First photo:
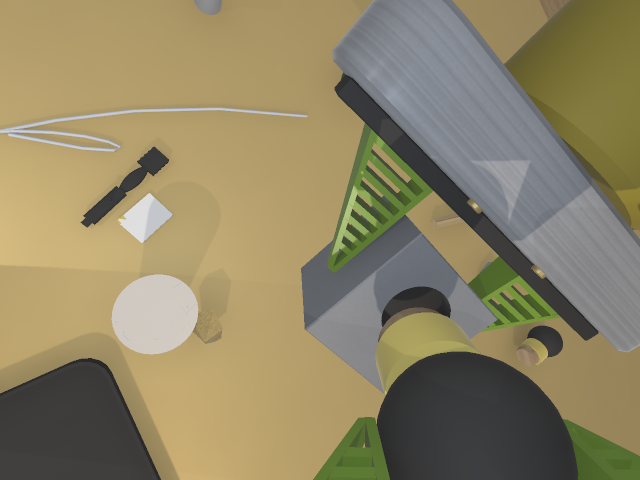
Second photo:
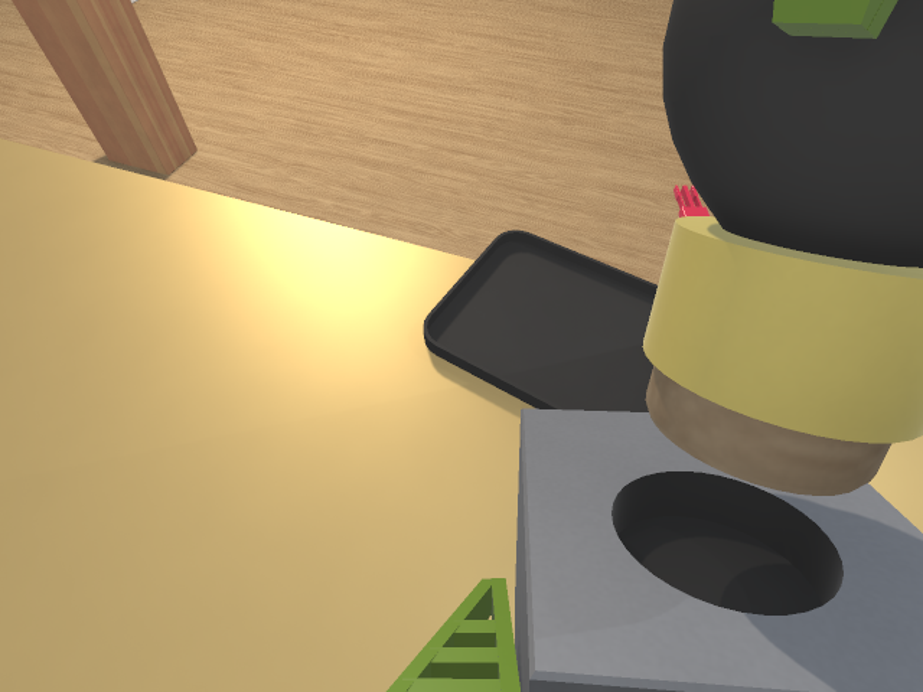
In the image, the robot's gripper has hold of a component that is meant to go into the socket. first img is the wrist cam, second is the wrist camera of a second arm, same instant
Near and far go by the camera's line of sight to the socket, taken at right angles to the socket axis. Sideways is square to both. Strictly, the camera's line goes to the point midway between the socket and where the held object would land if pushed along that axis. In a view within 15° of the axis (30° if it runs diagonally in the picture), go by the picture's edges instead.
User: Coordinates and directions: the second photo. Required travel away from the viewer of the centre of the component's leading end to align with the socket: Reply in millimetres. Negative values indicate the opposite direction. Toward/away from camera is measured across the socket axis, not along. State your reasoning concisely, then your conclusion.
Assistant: The second photo: tip at x=748, y=431, socket at x=718, y=529
The first photo: tip at x=414, y=339, socket at x=416, y=317
Let g be the gap along the axis, d the offset away from the second photo's camera, and s the offset to the right in the second photo
s ≈ 1.1 mm
In the second photo it looks 11.6 mm out along the axis: 0.81 g + 0.58 d - 0.01 s = 11.6
In the first photo it looks -3.7 mm across the axis (right is positive): -0.98 d + 0.21 s = -3.7
Solving: g = 11.5 mm, d = 4.0 mm
Final answer: -4.0
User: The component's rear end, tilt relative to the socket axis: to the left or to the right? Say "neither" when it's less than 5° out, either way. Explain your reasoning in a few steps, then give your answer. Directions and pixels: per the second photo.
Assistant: Tip at x=748, y=431
30 mm back along its center line: x=853, y=155
If it were straight, that would be at x=805, y=153
The difference has a component of 48.6 px to the right
At about 12.83 px/mm, that's 48.6 / 12.83 = 3.8 mm
Its rear end leans asin(3.8 / 30) = 7° that way, so its tip points to the left
Final answer: right
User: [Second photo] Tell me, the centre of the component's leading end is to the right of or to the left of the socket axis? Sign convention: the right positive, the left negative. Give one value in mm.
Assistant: 1.1
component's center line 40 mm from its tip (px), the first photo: x=468, y=448
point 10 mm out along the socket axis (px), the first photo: x=426, y=335
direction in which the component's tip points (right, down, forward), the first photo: [-0.02, -0.29, 0.96]
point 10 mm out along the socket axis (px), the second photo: x=732, y=456
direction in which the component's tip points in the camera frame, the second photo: [-0.11, 0.91, 0.39]
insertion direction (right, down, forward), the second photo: [0.01, 0.94, 0.34]
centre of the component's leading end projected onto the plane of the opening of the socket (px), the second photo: x=732, y=513
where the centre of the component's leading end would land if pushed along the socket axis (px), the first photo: x=404, y=317
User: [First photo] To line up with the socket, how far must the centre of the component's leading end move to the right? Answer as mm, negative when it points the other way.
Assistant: 3.8
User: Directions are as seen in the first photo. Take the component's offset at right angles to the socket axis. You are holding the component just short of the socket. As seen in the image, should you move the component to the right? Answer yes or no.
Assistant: Yes
